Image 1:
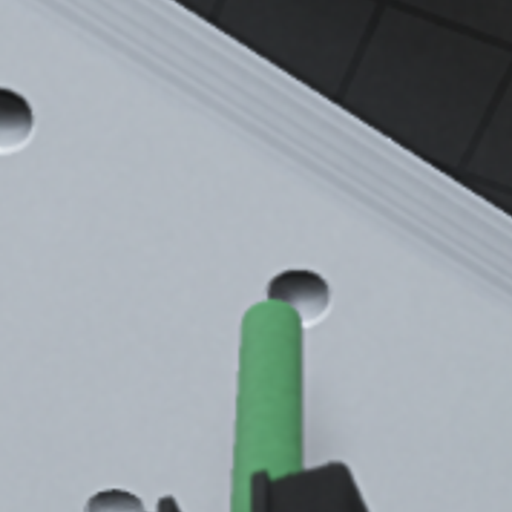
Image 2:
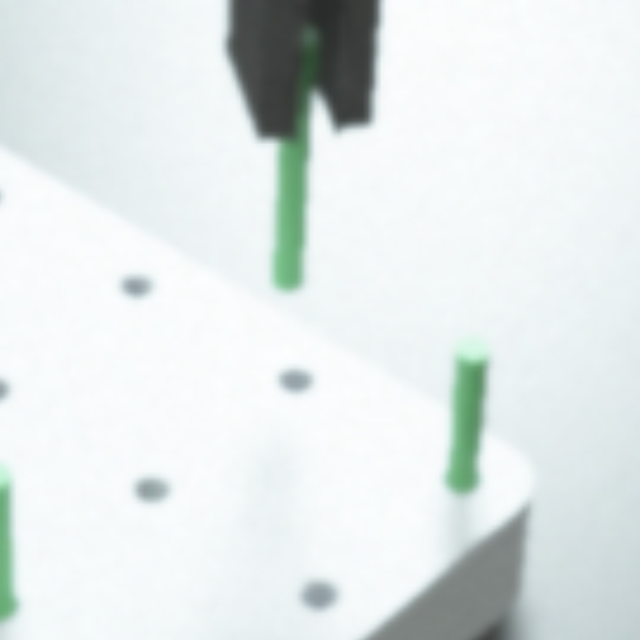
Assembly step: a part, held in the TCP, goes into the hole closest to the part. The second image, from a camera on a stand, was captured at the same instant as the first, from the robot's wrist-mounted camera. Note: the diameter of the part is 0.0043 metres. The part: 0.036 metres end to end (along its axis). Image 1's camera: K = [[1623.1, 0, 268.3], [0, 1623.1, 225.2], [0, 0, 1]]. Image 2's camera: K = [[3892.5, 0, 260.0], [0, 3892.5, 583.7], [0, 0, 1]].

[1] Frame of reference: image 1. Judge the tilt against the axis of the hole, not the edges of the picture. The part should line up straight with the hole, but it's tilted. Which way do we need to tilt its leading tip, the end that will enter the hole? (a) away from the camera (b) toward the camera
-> b
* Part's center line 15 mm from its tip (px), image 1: (268, 452)
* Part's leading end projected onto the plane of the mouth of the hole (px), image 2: (285, 352)
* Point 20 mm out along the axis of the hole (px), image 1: (296, 464)
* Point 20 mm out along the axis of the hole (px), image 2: (300, 255)
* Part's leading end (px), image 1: (271, 326)
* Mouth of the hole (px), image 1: (298, 298)
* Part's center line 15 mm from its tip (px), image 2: (292, 182)

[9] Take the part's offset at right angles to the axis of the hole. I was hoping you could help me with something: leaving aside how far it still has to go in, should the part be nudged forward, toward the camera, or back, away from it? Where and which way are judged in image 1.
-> back

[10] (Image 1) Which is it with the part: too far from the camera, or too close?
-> Too close to the camera, 5 mm.
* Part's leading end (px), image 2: (287, 282)
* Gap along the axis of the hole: 11 mm
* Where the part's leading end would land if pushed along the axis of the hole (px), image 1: (274, 242)
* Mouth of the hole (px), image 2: (295, 380)
